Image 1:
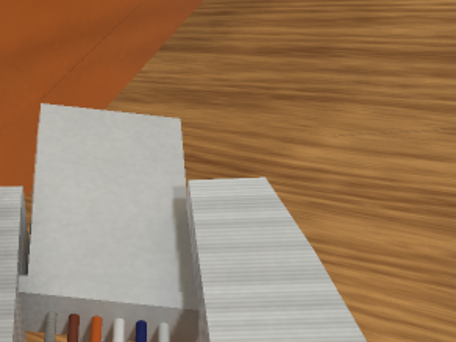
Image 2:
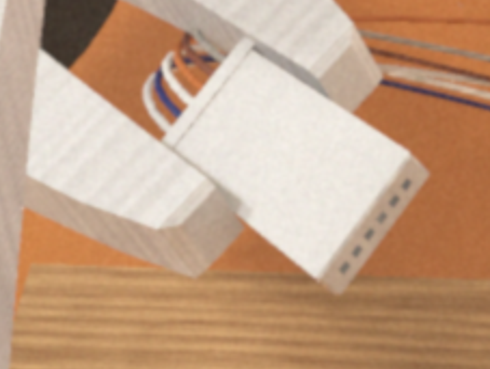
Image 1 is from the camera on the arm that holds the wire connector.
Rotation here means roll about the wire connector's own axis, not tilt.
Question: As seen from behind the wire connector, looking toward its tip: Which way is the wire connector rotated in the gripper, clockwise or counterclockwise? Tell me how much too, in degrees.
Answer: Clockwise, 10°

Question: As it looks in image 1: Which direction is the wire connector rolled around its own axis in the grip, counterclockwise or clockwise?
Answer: Clockwise
